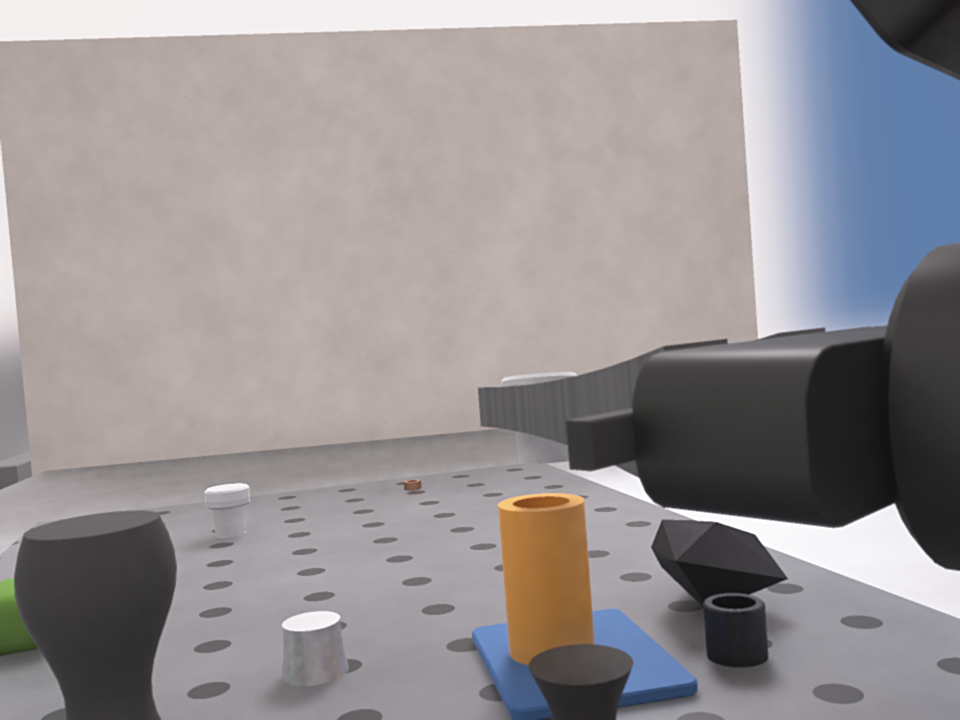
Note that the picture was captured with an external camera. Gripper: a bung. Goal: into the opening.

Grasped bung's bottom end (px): (545, 462)
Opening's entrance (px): (541, 502)
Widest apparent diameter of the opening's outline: 58 px
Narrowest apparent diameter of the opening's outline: 12 px
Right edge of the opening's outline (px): (569, 500)
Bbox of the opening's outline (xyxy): [512, 496, 569, 508]
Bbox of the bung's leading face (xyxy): [519, 460, 571, 464]
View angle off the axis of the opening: 78°
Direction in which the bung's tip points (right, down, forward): [0.07, 0.99, -0.08]
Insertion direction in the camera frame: [0.08, 1.00, 0.03]
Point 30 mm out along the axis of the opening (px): (533, 397)
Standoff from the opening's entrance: 11.0 mm
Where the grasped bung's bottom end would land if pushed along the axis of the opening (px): (548, 500)
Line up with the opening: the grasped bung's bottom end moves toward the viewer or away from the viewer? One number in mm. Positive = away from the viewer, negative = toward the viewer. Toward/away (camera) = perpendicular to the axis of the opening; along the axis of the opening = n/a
-2.0
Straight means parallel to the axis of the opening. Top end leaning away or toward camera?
away
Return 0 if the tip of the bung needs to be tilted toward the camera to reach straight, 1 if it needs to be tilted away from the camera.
1
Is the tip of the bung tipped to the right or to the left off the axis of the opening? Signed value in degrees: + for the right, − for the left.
0
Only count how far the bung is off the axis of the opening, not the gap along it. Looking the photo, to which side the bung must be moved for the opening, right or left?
Left
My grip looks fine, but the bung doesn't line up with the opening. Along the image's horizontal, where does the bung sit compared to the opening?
To the right of it.
